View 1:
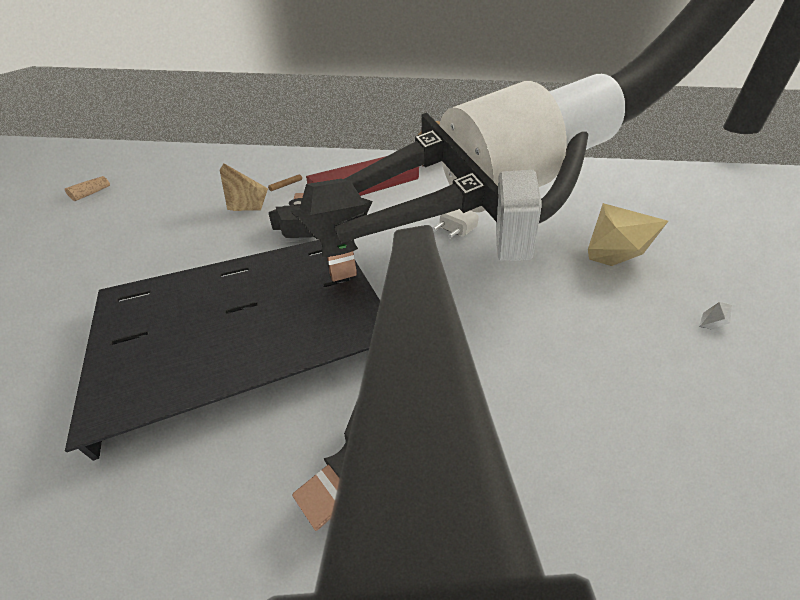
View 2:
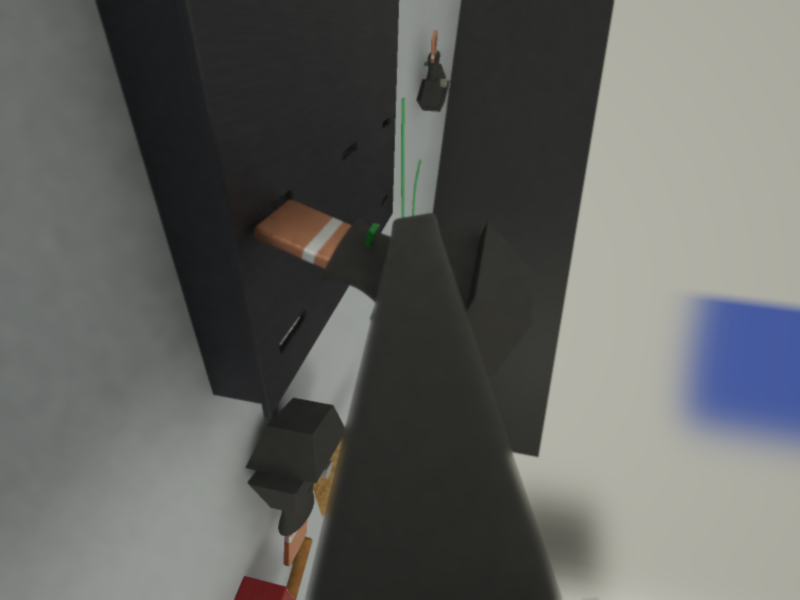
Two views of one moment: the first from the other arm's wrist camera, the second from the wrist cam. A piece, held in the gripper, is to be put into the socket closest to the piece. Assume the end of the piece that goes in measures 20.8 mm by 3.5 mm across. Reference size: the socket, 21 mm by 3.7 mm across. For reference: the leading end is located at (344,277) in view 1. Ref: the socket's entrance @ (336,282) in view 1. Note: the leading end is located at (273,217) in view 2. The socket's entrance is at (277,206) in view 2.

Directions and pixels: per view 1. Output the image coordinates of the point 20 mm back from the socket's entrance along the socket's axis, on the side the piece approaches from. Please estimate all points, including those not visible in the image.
(333,261)

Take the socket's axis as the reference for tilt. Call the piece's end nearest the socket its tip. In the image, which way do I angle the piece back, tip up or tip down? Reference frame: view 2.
Tip down

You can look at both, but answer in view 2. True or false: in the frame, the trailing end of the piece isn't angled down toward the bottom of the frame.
False

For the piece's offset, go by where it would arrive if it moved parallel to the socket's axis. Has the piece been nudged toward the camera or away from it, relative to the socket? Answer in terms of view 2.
Toward it

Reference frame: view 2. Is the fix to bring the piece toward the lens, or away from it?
Away from the lens, 5.9 mm.

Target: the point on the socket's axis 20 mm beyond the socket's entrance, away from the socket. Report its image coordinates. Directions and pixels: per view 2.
(344,214)

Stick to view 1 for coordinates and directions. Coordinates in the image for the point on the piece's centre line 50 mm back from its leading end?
(333,213)

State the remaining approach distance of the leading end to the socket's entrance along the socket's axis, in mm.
1.7 mm

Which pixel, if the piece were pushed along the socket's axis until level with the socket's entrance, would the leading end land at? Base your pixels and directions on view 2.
(267,216)

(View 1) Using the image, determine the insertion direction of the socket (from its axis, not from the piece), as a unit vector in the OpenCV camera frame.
[-0.01, 0.74, 0.68]

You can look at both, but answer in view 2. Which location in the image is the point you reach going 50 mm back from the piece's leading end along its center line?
(440,289)

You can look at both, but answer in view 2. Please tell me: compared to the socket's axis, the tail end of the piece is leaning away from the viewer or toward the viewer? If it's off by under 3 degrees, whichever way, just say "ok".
Away

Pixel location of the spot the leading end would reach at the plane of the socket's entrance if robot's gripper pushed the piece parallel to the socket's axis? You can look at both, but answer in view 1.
(344,279)

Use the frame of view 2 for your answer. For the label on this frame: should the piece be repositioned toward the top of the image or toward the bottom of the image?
Top

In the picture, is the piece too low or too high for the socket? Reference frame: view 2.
It's too low in the picture.

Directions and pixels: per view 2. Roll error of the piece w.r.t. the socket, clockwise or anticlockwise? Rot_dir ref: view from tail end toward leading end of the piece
Anticlockwise

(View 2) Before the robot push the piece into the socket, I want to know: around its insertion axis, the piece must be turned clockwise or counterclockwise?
Clockwise
